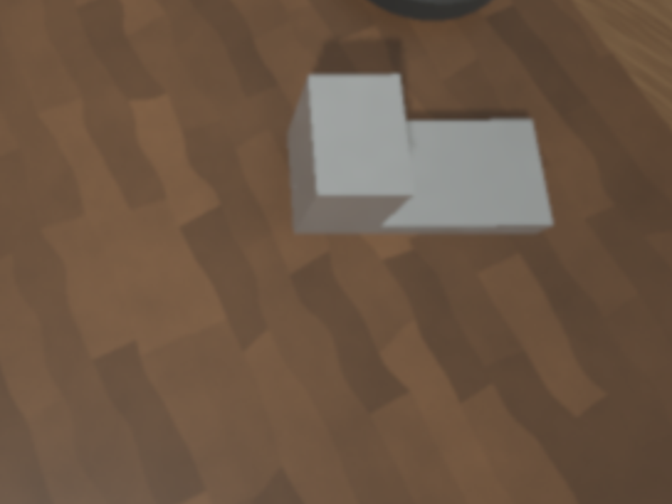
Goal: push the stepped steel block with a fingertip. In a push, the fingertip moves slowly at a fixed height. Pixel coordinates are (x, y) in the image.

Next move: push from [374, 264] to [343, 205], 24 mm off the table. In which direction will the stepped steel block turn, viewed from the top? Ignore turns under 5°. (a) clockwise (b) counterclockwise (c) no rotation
a
